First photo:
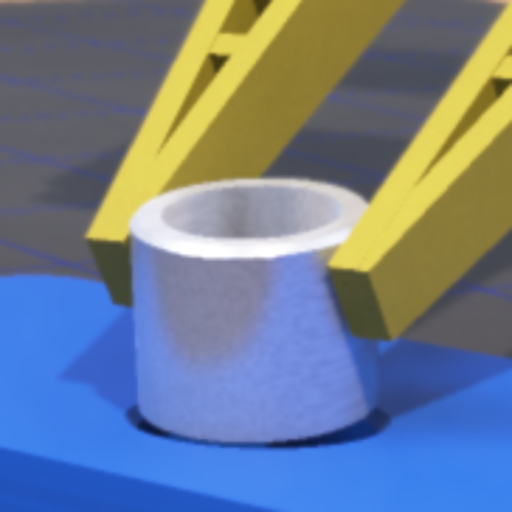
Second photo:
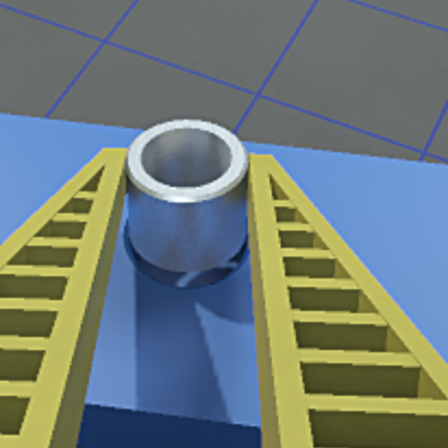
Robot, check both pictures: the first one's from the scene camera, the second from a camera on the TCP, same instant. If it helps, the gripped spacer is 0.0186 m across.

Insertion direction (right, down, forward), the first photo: [-0.01, 0.96, 0.29]
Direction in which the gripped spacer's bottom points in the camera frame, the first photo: [0.05, 0.91, 0.41]
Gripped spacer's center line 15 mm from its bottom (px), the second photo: (186, 158)
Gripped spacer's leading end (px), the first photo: (258, 399)
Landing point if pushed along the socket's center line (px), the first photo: (258, 418)
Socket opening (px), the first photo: (257, 418)
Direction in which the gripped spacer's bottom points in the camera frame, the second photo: [0.01, 0.75, 0.66]
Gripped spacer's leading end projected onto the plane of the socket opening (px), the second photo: (187, 234)
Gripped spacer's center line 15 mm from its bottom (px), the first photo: (251, 214)
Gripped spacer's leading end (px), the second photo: (187, 229)

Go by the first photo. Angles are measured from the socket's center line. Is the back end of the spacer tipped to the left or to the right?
left

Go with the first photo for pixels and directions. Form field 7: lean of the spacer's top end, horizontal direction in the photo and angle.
Left, 3°
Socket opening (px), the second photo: (188, 234)

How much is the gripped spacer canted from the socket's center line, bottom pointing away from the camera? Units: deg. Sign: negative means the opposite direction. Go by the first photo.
7

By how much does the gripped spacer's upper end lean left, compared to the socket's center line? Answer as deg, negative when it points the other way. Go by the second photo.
1

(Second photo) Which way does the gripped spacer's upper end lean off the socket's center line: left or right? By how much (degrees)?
Left, 1°
